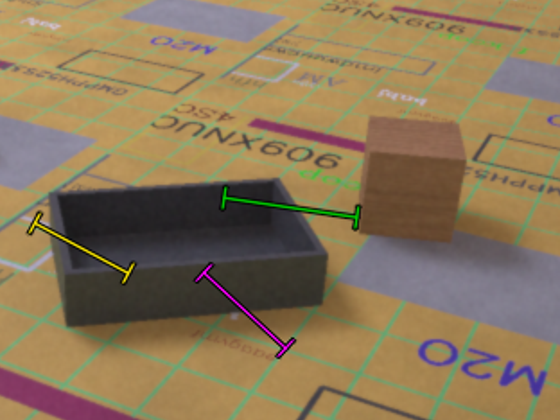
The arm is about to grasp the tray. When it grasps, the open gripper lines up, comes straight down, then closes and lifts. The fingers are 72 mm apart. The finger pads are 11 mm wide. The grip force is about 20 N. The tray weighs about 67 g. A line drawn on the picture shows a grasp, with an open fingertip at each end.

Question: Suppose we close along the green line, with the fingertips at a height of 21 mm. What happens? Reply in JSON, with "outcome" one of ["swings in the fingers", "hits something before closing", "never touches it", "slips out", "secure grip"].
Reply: {"outcome": "hits something before closing"}
